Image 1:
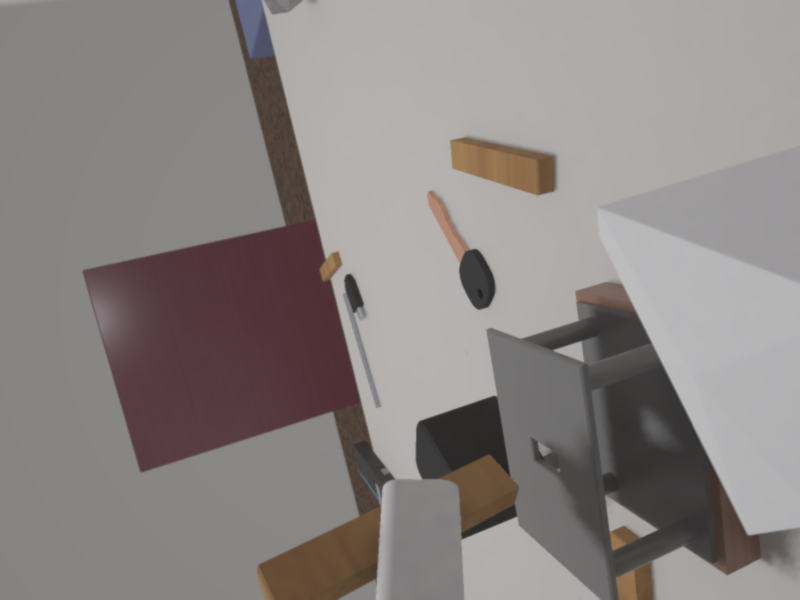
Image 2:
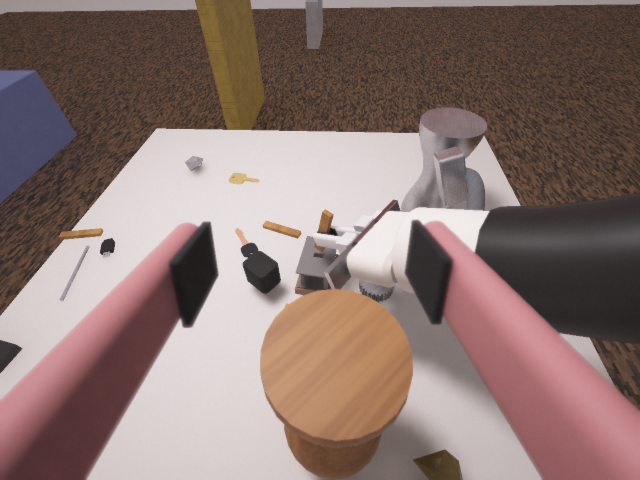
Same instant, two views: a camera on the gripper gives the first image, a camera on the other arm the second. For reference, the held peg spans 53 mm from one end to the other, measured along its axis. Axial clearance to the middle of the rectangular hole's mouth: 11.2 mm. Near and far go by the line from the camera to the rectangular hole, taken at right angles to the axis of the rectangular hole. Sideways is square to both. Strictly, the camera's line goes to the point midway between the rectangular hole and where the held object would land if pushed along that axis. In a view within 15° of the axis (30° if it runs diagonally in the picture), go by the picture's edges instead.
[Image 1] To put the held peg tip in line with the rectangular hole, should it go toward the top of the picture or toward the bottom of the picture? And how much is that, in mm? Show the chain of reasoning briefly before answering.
Tip at [503, 478], rectangular hole at [545, 458]
Gap along the axis ≈ 11.2 mm
Pushed straight in, it lands at [548, 460]
Its miss has a component of 3.6 px toward the bottom of the picture
Scale that way ≈ 4.83 px/mm
Offset = 3.6 / 4.83 = 0.7 mm
So: 0.7 mm up

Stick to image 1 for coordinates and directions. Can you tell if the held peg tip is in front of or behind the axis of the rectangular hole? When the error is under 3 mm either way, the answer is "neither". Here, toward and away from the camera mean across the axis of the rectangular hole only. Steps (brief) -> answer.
Image 1: tip at [503, 478], rectangular hole at [545, 458]
Image 2: tip at [319, 248], rectangular hole at [318, 255]
Let g be the gap along the axis, d the offset away from image 1's camera, and s the offset downward in image 1
s ≈ 0.7 mm
In image 1 it looks 9.7 mm out along the axis: 0.9 g + 0.43 d = 9.7
In image 2 it looks 1.1 mm across the axis (right is positive): -0.95 d + 0.32 s = 1.1
Solving: g = 11.2 mm, d = -0.9 mm
So: neither

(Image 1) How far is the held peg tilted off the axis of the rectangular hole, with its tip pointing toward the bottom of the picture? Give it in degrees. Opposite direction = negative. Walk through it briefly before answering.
Tip at [503, 478]
50 mm back along its center line: [282, 590]
If it were straight, that would be at [271, 568]
The difference has a component of 23.7 px toward the bottom of the picture
At about 5.9 px/mm, that's 23.7 / 5.9 = 4.0 mm
Its rear end leans asin(4.0 / 50) = 5° that way, so its tip points toward the top of the picture
So: -5

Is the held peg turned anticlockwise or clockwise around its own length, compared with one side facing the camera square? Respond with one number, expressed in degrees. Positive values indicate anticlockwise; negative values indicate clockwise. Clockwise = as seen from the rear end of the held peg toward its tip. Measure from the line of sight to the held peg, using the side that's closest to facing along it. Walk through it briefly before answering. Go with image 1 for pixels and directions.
Across its tip, its midline runs from [490, 463] to [517, 493]
Square to the camera, that would run from [493, 458] to [513, 497]
So it's rolled about 29° anticlockwise
So: 29

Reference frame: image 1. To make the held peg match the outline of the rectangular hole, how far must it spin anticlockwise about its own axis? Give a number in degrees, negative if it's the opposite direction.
27

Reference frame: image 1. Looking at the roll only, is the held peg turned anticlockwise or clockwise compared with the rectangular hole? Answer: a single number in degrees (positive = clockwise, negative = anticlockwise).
27

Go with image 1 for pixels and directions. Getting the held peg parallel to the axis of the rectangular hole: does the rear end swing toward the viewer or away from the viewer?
Away

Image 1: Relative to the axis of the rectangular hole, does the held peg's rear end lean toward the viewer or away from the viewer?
Toward
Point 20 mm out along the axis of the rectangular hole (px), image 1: [464, 489]
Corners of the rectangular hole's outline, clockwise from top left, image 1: [530, 438], [556, 454], [560, 479], [534, 461]
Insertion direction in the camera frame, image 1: [0.92, -0.25, 0.31]
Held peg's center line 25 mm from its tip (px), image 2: [323, 232]
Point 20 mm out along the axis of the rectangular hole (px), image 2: [318, 242]
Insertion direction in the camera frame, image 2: [0.03, 0.67, 0.74]
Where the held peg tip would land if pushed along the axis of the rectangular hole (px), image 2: [319, 255]

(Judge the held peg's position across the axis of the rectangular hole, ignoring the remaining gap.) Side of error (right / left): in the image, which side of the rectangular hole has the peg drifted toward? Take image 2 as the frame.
Right

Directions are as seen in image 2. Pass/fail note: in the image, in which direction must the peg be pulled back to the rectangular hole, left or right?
Left
